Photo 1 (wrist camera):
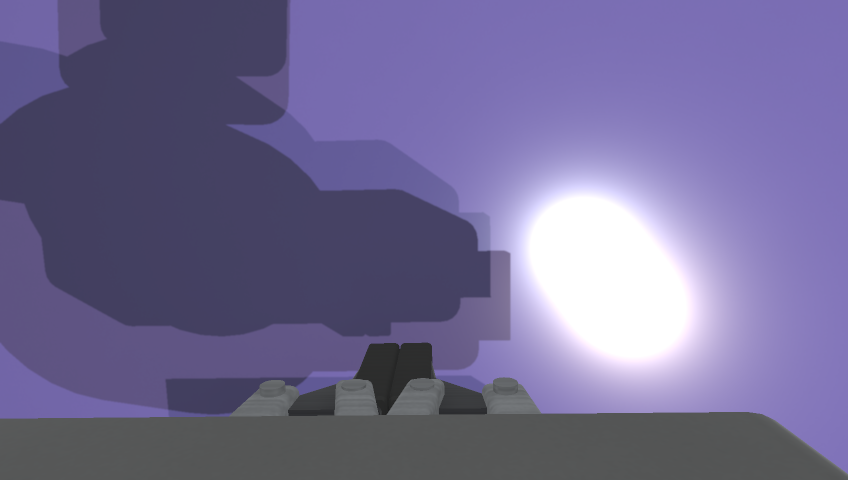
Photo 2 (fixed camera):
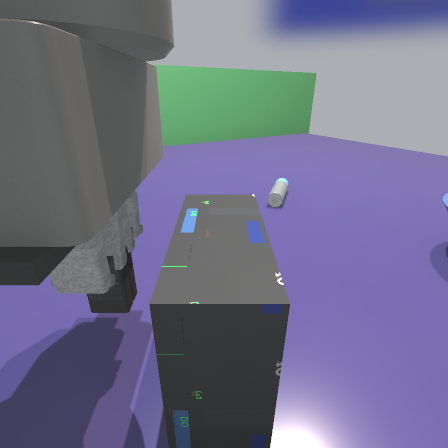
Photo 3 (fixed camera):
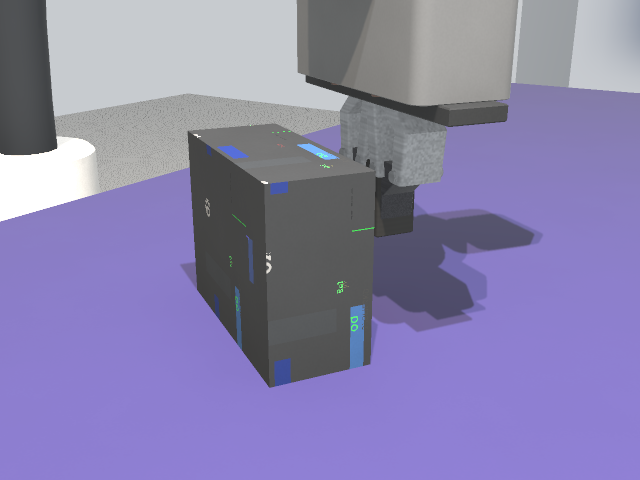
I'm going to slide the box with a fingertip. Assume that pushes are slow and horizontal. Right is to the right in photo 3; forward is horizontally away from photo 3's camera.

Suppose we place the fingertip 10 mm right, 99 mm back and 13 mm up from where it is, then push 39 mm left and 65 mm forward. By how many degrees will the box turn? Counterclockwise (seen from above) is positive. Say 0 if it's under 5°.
6
